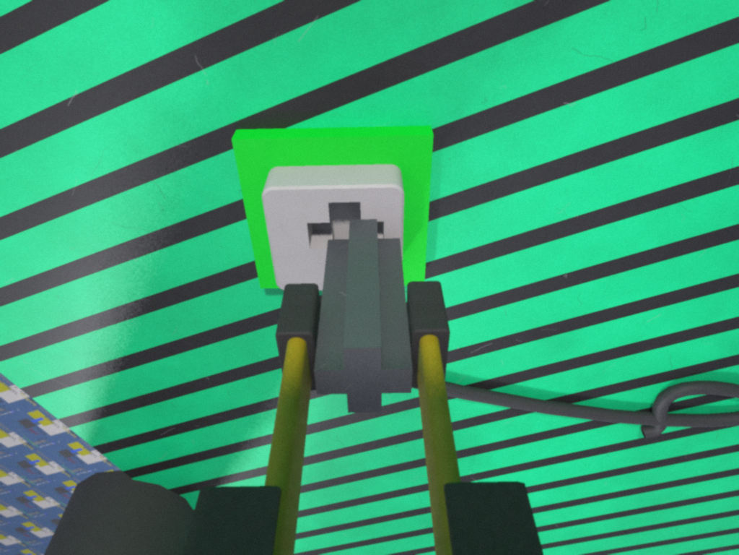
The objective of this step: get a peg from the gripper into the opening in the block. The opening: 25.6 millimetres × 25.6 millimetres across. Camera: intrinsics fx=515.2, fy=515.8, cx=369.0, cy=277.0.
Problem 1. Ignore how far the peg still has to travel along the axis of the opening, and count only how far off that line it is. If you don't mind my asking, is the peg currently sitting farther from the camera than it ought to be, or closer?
farther
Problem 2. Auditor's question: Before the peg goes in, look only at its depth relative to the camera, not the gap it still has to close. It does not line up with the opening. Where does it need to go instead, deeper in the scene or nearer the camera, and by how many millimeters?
Nearer the camera, 4 mm
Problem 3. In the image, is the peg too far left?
No
